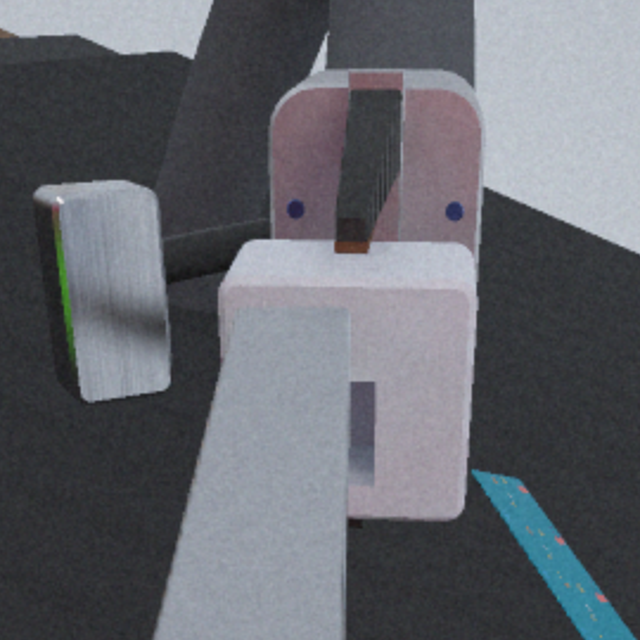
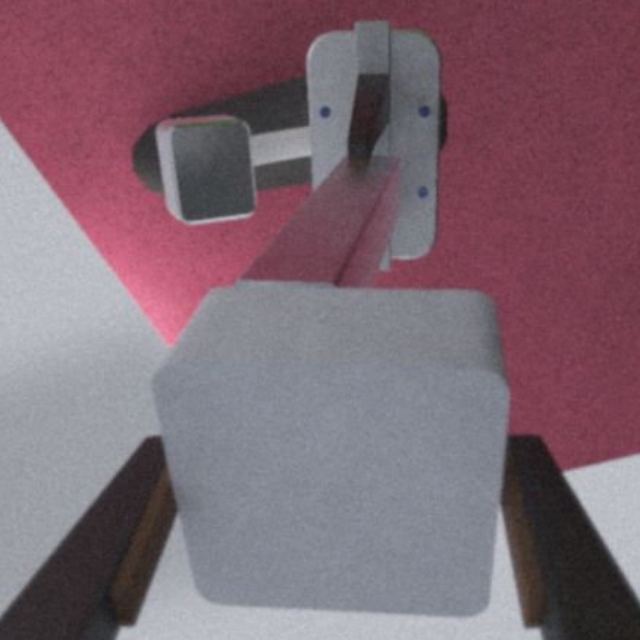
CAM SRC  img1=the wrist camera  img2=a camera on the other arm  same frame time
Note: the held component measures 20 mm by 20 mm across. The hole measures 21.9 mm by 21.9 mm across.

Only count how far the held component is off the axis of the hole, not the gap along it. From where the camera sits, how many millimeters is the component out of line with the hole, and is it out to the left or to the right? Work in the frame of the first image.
8.0 mm, to the left
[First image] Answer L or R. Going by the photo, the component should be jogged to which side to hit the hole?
R
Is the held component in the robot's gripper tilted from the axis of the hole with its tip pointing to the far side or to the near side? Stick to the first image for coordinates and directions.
Near side
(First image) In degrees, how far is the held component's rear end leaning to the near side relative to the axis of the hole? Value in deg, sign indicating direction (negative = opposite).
-2
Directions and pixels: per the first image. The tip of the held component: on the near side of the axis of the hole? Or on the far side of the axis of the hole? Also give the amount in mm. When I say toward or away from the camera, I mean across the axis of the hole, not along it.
Near side, 18.1 mm
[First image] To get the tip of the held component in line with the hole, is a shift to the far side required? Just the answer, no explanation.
Yes
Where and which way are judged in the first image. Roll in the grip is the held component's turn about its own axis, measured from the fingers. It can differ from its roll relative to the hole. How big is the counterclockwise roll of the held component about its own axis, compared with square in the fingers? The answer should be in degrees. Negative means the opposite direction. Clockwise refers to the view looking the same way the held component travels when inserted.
0
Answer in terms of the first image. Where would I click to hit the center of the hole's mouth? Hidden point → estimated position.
(318, 434)
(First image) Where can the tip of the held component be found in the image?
(293, 361)
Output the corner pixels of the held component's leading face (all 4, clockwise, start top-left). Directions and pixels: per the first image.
(234, 306), (350, 307), (349, 414), (240, 413)
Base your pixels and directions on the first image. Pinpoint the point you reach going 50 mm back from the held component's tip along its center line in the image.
(276, 501)
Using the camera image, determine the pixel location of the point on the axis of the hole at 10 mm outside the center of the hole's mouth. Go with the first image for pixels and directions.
(314, 455)
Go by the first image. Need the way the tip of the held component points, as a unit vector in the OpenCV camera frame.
[0.02, -0.58, 0.82]
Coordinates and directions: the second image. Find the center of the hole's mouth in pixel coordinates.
(383, 382)
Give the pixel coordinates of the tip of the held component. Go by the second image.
(288, 330)
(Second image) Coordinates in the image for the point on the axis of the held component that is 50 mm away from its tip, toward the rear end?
(333, 251)
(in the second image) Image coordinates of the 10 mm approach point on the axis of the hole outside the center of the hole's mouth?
(386, 355)
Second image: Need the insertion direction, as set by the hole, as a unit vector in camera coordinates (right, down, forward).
[-0.08, 0.53, -0.84]
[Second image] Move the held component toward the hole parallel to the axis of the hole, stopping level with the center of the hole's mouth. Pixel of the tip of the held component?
(274, 365)
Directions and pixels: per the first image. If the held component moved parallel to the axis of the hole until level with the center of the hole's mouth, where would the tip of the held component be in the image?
(301, 336)
